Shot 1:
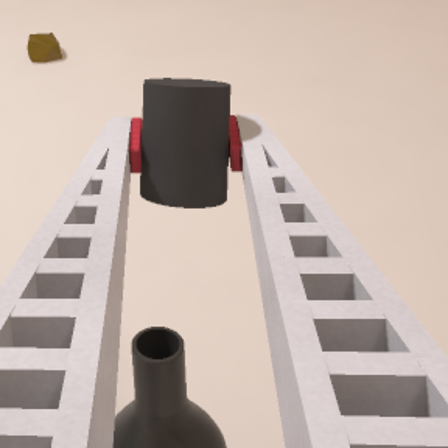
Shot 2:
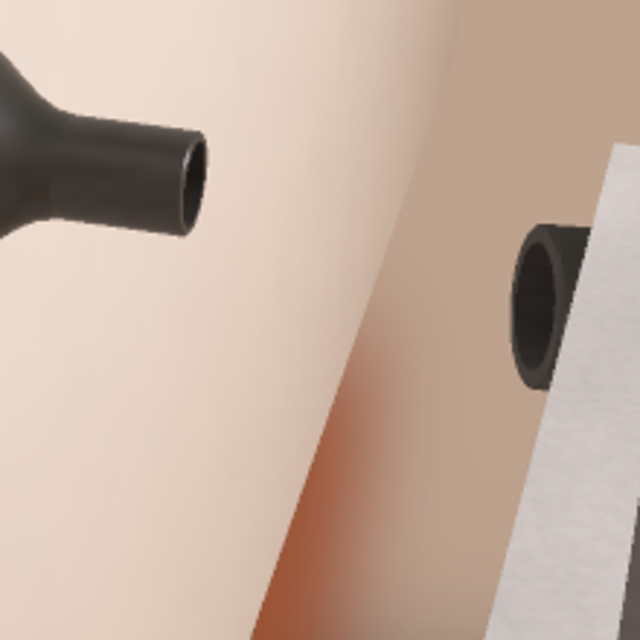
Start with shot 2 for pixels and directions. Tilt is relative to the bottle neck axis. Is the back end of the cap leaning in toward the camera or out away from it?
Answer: away
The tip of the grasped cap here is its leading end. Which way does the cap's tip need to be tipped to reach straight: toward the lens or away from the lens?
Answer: Away from the lens, by 18.0°.
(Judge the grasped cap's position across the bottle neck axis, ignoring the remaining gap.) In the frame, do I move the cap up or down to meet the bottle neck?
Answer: up
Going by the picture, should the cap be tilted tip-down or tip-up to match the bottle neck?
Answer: tip-up
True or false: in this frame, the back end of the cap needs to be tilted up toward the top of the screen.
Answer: False
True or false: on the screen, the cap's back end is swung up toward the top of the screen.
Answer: True
